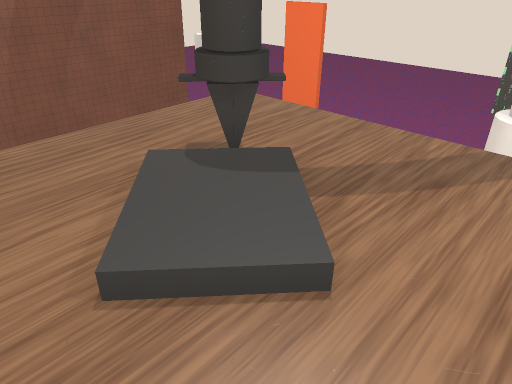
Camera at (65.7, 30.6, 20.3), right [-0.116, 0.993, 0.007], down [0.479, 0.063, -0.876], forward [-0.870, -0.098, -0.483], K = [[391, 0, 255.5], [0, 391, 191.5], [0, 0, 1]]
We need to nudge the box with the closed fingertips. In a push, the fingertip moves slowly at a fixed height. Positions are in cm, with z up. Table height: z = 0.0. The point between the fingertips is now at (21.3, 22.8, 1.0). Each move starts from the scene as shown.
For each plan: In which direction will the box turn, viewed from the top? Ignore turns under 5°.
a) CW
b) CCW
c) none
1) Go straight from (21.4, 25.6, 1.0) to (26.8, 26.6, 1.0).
a
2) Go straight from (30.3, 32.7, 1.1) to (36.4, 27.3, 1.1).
a
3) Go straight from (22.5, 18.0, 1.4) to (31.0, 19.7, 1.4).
b
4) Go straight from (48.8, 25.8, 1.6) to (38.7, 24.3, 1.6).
c
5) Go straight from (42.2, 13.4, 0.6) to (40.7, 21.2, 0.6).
b
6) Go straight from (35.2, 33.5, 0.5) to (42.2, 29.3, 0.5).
a
